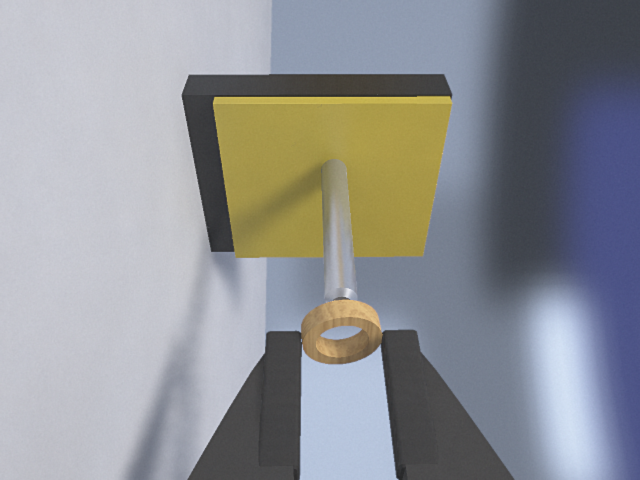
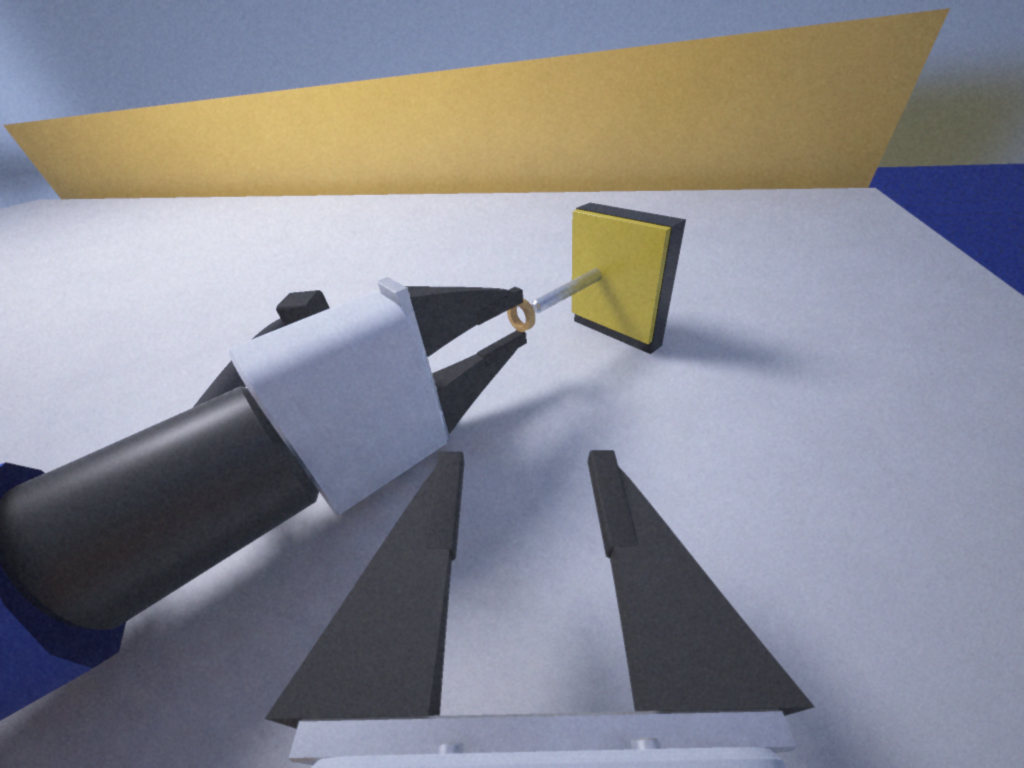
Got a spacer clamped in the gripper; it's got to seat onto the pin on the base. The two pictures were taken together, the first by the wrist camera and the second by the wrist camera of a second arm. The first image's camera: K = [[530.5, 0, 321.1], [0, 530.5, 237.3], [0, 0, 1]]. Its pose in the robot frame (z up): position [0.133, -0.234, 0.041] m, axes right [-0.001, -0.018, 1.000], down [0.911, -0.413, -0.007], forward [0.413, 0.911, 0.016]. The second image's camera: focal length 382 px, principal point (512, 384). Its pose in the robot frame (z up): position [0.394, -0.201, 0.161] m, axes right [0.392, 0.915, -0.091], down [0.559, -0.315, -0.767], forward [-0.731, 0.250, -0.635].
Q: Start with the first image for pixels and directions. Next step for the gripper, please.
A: Tilt the spacer's tail end 5 degrees left, pivoting on its leading end. Then guide it straight on.
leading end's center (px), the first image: (339, 324)
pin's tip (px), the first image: (341, 303)
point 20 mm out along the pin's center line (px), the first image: (345, 369)
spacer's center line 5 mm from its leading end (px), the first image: (342, 340)
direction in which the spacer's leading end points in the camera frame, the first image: [-0.10, -0.69, 0.71]
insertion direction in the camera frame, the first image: [-0.02, -0.68, 0.73]
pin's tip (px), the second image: (534, 308)
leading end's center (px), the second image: (524, 313)
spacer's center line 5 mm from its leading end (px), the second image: (518, 316)
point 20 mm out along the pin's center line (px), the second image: (509, 321)
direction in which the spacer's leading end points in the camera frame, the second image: [0.74, -0.42, 0.53]
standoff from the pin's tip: 7.3 mm
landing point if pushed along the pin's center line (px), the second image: (533, 308)
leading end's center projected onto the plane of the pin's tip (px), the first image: (338, 301)
